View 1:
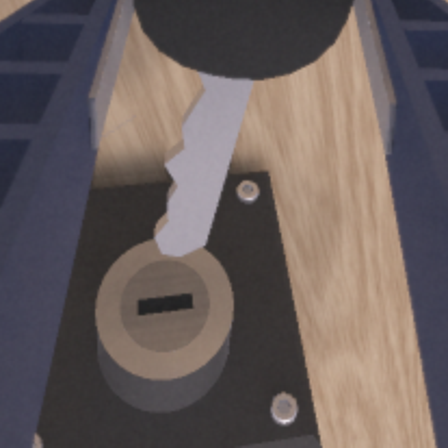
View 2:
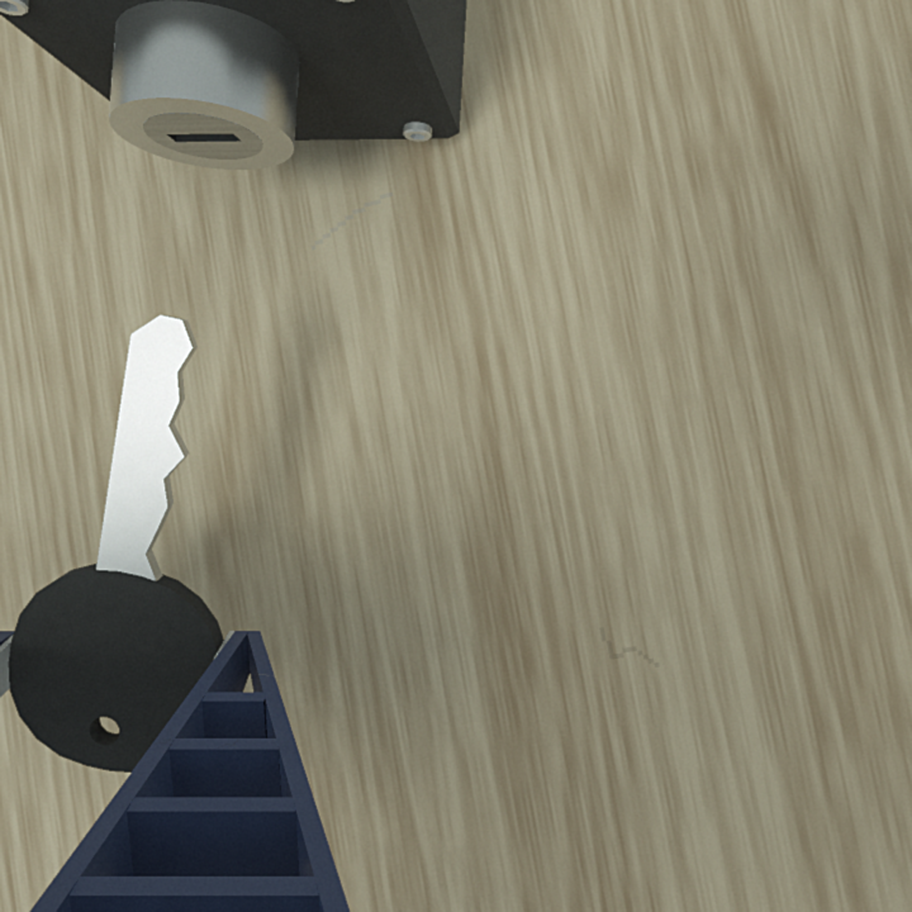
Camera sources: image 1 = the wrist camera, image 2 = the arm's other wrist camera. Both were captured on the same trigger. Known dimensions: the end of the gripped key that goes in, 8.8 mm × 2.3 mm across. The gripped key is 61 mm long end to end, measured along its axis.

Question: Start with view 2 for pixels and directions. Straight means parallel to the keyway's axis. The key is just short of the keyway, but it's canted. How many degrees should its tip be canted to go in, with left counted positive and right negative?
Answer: +5°

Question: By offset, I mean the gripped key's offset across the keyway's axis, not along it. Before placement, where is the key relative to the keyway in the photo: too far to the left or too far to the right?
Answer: It's too far to the left.

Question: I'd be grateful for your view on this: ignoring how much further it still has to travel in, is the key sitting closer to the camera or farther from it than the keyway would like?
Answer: closer

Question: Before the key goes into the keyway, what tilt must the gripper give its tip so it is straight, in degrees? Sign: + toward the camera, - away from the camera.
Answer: -14°

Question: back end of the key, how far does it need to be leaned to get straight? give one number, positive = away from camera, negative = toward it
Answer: -14°
